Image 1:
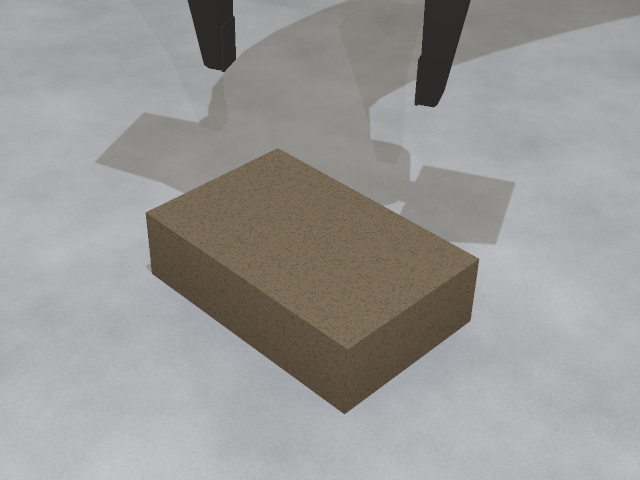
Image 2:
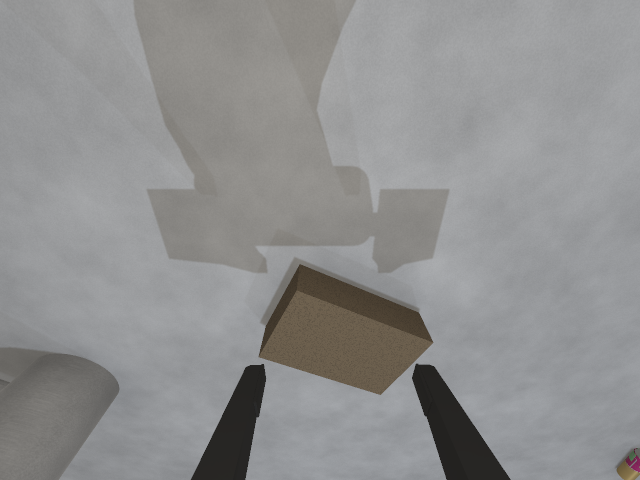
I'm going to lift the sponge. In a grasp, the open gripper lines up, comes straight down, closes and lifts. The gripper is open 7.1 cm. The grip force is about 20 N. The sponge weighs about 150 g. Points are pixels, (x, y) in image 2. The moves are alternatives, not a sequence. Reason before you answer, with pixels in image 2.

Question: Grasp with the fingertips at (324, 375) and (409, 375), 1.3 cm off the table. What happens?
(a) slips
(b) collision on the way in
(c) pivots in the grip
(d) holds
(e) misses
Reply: Way in: clear.
The fingers overlap it by 1.5 cm from their tips.
They meet a corner or a slope.
That's too steep for friction to hold.
Answer: a

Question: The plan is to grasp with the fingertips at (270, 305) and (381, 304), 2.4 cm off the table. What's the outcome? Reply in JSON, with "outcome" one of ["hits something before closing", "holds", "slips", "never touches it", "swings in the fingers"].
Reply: Way in: clear.
The fingers overlap it by 0.5 cm from their tips.
They meet a corner or a slope.
That's too steep for friction to hold.
Answer: {"outcome": "slips"}
